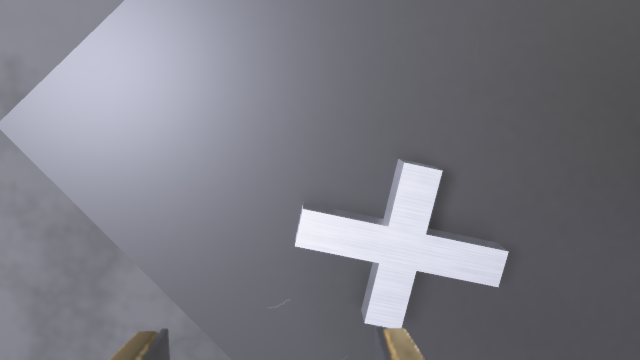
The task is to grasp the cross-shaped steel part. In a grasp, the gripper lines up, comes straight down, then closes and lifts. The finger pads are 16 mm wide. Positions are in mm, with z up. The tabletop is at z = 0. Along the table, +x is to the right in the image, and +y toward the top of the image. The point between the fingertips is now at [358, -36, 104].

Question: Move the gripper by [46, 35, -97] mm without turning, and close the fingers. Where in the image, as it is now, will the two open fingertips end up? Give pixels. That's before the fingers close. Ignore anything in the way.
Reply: [330, 170] and [448, 170]

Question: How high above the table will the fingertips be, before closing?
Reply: 7 mm

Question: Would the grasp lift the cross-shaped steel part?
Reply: Yes

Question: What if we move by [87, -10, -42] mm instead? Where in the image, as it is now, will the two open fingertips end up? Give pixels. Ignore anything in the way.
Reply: [448, 315] and [597, 313]
